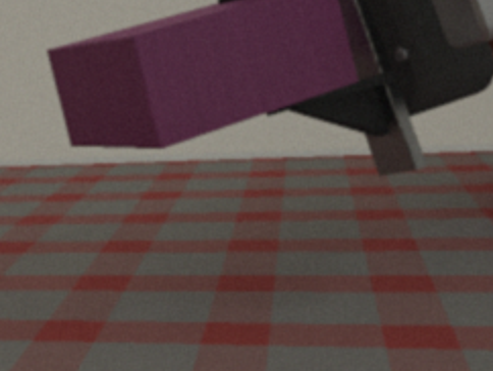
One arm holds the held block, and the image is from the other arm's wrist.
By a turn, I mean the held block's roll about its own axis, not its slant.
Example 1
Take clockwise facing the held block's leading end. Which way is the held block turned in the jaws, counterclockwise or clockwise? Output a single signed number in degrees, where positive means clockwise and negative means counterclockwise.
+9
